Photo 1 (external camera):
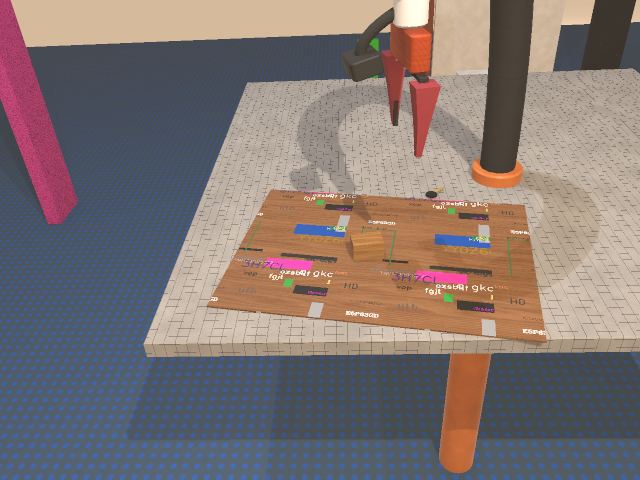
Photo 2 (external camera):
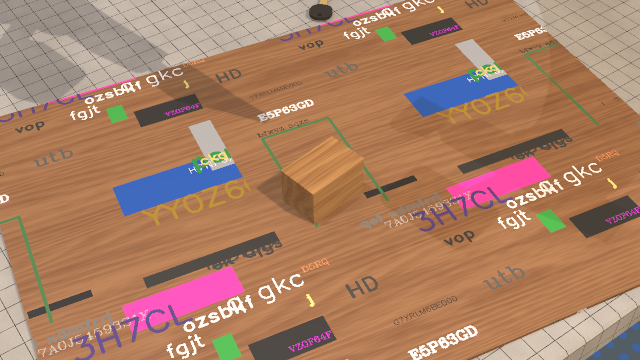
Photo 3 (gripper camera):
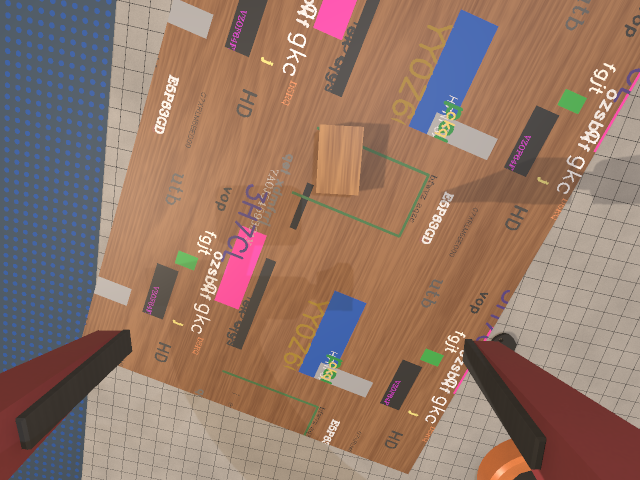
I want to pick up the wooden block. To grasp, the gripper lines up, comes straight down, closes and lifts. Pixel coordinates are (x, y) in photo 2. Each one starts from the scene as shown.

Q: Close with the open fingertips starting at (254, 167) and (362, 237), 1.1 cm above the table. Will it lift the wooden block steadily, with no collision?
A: Yes

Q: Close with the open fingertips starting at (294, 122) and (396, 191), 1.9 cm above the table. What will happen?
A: It's held firmly, and lifts cleanly.

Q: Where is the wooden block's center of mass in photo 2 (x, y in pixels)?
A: (323, 179)

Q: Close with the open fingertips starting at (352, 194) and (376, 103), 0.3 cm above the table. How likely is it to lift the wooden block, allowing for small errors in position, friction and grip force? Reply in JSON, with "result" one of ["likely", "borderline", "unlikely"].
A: {"result": "unlikely"}

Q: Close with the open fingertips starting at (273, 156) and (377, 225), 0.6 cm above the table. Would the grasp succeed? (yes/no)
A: yes

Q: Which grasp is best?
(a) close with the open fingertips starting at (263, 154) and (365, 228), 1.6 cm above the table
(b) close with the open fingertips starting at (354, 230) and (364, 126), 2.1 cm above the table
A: (a)

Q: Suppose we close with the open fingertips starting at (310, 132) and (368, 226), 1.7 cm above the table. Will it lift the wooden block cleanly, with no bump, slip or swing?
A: Yes.

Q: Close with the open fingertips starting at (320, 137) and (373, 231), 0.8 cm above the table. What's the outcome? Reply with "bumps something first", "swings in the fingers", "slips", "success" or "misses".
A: success
